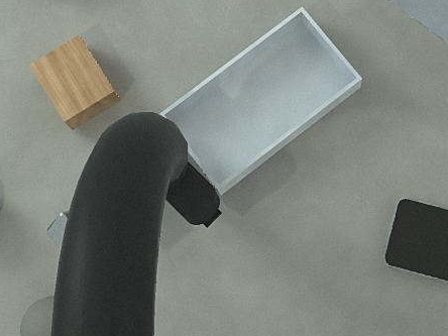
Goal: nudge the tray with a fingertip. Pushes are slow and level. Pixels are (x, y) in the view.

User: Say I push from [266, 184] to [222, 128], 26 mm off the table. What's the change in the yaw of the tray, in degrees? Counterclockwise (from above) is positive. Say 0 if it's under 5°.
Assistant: -29

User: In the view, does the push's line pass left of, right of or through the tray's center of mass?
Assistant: Left of it

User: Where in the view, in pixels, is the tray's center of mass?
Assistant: [262, 101]

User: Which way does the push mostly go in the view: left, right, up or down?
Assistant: up
